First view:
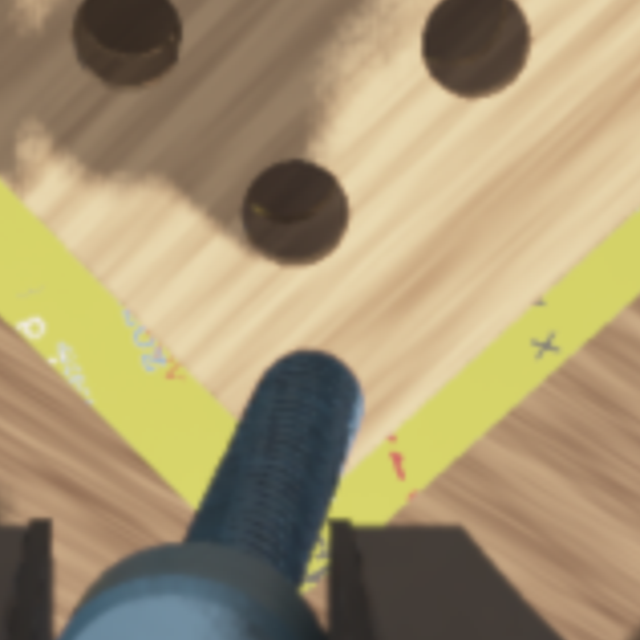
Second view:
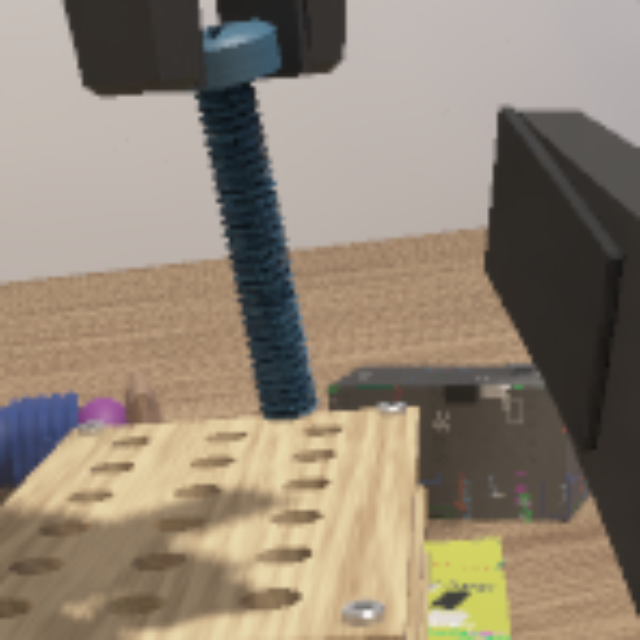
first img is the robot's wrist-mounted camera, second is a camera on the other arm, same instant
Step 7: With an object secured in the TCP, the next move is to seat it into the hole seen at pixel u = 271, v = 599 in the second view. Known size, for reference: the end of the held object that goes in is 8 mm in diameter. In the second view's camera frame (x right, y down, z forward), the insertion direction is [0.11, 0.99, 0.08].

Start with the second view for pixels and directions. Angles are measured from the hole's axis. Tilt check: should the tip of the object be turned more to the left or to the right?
left
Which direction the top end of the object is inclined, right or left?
It is inclined to the left.
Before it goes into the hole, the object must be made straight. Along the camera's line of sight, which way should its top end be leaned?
Away from the camera
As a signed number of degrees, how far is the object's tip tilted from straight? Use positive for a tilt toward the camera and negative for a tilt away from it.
-9°
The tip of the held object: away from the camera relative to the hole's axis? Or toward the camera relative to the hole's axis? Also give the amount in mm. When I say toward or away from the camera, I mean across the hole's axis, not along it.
Toward, 5.8 mm
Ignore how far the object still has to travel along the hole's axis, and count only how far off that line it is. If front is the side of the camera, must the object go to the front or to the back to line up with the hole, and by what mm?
To the back, 5.8 mm.
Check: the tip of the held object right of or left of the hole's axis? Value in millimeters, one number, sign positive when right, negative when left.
4.7
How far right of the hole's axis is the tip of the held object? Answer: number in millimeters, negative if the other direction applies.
4.7
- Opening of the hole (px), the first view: (295, 214)
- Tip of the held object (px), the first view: (310, 399)
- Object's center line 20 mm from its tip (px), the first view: (267, 502)
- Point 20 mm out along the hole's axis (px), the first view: (306, 269)
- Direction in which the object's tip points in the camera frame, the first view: [0.18, -0.42, 0.89]
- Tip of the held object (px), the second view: (290, 410)
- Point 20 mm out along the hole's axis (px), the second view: (259, 461)
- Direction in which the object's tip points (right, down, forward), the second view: [0.22, 0.95, 0.23]
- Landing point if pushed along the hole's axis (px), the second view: (307, 610)
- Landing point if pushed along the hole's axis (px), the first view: (295, 305)
